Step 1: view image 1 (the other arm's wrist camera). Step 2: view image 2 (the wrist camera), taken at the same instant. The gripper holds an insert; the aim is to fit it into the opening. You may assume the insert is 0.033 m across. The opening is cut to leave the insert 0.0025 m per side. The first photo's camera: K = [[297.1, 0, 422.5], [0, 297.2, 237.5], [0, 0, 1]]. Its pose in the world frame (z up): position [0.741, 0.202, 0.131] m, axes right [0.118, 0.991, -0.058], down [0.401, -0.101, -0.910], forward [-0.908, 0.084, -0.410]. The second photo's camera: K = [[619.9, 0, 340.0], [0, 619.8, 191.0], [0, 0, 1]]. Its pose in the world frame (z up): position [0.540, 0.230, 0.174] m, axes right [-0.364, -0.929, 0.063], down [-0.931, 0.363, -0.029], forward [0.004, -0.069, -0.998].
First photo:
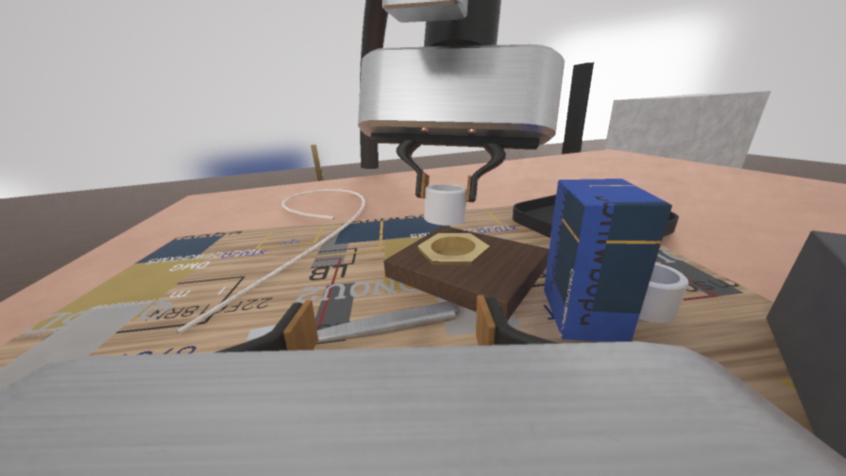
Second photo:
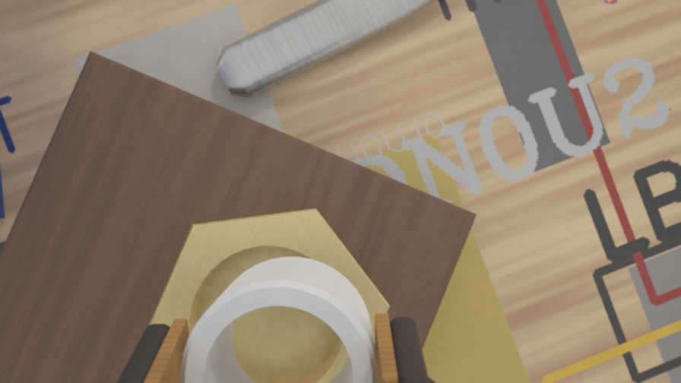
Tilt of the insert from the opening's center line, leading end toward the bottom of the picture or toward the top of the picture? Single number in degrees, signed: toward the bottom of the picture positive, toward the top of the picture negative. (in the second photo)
-5
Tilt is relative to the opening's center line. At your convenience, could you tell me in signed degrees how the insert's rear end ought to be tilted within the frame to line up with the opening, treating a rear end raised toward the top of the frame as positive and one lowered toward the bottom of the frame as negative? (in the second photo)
+5°
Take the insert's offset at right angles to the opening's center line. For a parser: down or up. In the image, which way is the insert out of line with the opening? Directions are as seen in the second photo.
up
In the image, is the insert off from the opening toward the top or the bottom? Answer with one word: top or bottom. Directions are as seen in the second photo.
top
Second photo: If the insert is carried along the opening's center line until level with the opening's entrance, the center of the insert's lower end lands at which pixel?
(293, 315)
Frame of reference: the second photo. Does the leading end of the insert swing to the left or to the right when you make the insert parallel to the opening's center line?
left
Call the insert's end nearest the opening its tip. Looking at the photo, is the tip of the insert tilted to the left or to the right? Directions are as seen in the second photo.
To the right.
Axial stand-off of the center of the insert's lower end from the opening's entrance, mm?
25 mm
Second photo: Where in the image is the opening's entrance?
(267, 323)
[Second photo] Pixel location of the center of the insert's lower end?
(291, 336)
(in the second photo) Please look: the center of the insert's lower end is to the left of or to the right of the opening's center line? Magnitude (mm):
right, 6 mm
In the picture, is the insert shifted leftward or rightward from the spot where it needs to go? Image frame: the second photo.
It's shifted rightward.
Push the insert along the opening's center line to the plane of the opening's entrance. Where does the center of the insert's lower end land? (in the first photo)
(445, 246)
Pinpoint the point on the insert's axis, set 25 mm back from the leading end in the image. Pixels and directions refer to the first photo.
(446, 188)
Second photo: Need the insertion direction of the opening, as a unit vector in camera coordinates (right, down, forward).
[-0.06, 0.03, 1.00]
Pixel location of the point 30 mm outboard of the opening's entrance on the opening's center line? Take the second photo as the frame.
(259, 350)
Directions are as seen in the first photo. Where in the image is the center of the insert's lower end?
(444, 218)
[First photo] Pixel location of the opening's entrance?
(453, 245)
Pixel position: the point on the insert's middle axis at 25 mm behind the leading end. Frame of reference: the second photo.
(278, 378)
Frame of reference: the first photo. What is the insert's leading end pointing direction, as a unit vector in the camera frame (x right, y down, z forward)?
[-0.03, 0.93, 0.35]
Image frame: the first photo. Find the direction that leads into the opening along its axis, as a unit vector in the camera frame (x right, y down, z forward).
[0.06, 0.91, 0.41]
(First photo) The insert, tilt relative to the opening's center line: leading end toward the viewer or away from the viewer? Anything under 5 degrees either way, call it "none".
none
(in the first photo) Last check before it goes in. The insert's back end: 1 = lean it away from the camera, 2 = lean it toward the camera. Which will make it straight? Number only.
2
